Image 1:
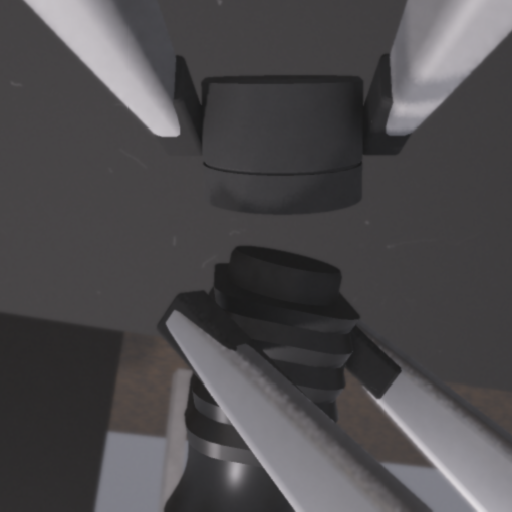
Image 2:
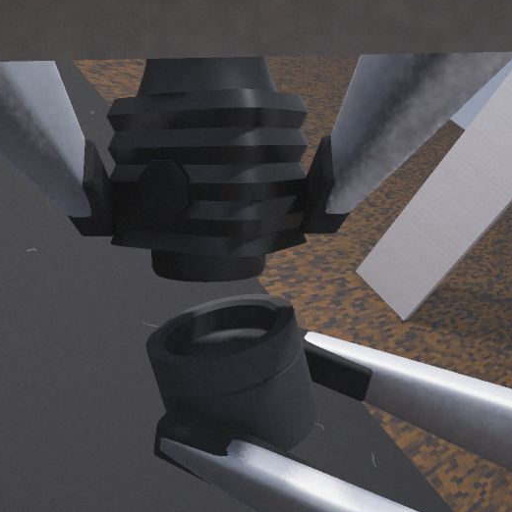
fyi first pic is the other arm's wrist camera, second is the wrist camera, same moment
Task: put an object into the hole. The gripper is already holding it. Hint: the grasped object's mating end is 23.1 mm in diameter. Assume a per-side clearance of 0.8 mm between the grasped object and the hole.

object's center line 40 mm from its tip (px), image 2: [206, 70]
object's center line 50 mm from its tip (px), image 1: [236, 500]
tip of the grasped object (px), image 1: [287, 258]
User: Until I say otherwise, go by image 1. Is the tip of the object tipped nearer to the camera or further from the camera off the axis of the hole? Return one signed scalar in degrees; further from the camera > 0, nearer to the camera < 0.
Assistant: 10
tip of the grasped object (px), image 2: [208, 270]
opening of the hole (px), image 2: [218, 325]
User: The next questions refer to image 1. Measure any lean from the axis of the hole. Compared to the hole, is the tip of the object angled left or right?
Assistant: Right.
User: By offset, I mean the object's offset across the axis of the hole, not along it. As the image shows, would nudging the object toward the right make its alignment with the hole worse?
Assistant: Yes
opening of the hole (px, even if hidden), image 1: [282, 195]
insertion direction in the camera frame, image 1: [-0.01, -0.99, -0.14]
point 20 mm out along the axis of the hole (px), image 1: [282, 289]
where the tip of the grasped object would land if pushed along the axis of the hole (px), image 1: [287, 197]
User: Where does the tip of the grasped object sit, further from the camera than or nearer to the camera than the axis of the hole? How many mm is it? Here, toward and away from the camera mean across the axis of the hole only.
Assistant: nearer, 1.9 mm
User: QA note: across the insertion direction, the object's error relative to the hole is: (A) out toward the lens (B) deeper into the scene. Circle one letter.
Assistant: A
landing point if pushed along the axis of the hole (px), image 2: [224, 327]
